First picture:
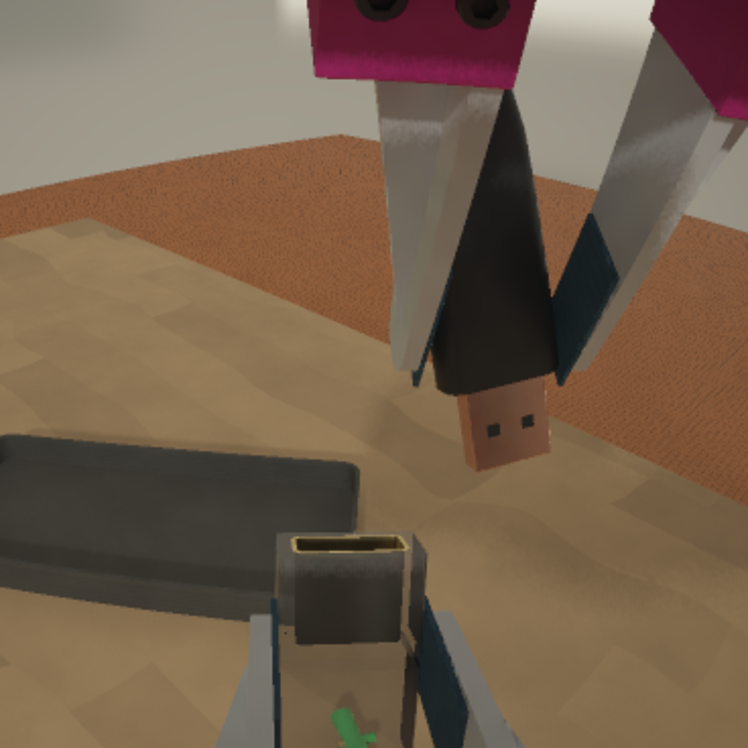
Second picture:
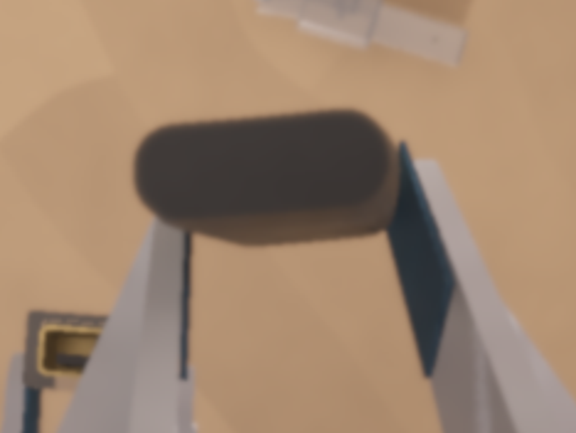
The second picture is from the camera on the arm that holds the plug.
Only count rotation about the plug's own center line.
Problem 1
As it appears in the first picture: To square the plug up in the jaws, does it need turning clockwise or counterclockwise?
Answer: clockwise
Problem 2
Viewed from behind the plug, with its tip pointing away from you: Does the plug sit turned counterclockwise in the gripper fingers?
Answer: yes
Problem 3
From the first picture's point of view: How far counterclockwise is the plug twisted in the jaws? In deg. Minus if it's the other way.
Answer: 4.9
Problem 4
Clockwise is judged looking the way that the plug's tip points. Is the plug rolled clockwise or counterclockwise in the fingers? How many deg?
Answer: 4.9° counterclockwise
